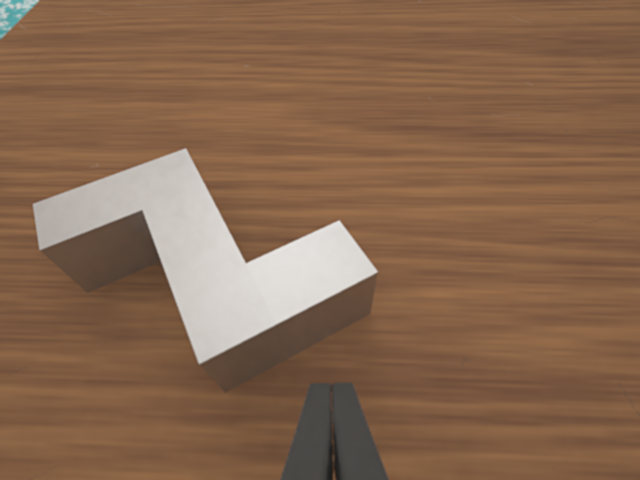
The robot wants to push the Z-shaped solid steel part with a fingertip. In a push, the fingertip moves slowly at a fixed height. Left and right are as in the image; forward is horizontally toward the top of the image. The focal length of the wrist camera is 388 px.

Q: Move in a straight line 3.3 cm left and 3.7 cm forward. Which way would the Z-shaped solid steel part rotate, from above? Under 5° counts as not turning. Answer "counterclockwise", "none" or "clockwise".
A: none

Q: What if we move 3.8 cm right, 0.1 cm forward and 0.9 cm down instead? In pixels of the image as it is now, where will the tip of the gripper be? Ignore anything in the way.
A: [446, 410]

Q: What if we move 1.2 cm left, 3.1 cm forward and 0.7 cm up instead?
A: [297, 312]

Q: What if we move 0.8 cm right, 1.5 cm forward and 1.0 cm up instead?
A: [356, 351]

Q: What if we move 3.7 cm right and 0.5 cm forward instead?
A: [447, 391]

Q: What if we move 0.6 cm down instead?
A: [332, 414]

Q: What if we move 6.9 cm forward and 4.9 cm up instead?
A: [327, 141]
